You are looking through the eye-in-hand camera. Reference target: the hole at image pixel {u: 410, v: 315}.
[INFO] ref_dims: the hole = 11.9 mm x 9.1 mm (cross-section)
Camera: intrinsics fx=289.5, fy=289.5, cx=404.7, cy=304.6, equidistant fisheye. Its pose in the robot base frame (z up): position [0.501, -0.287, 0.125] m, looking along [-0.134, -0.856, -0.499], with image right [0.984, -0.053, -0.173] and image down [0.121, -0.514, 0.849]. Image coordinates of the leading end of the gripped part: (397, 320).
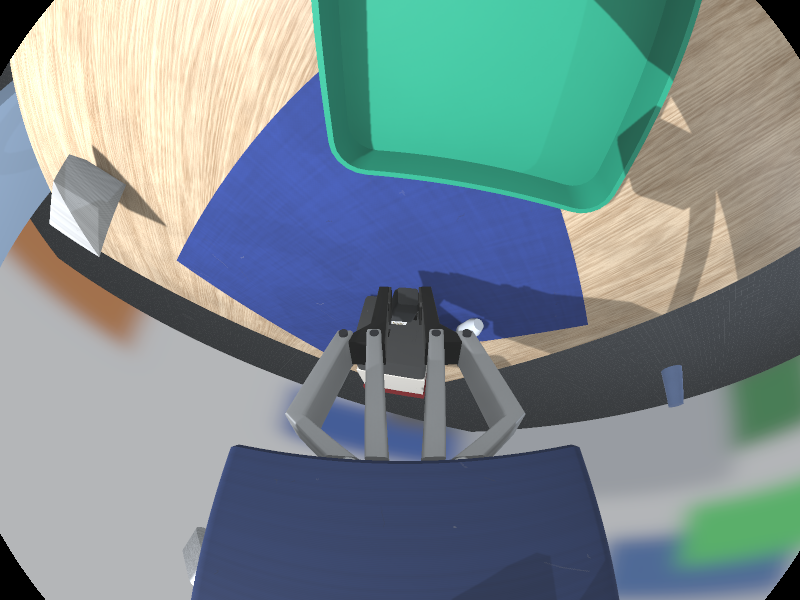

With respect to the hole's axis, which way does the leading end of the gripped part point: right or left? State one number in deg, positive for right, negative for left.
-11
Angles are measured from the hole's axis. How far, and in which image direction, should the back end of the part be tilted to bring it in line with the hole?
11° to the left
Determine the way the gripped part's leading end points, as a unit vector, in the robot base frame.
[-0.25, -0.97, -0.07]
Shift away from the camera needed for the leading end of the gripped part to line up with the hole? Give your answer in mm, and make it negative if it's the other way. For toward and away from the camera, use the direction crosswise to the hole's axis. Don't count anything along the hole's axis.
14.1
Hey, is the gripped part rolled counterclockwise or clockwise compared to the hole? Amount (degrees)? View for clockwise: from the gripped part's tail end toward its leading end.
counterclockwise, 10 degrees
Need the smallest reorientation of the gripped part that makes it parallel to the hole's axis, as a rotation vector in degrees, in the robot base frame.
[-4, 0, 13]
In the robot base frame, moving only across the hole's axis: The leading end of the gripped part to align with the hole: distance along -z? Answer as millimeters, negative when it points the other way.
15.8
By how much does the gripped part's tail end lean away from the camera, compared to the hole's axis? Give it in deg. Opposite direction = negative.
-7
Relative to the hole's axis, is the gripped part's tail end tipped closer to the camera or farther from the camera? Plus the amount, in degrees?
closer, 7 degrees
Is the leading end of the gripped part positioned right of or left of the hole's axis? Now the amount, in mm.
left, 9.5 mm
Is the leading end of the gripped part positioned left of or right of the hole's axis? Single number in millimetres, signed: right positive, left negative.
-9.5
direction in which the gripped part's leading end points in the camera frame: [-0.18, 0.40, 0.90]
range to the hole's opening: 23.2 cm
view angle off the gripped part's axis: 23 degrees
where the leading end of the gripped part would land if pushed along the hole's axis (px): (398, 332)
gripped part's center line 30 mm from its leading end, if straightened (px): (395, 297)
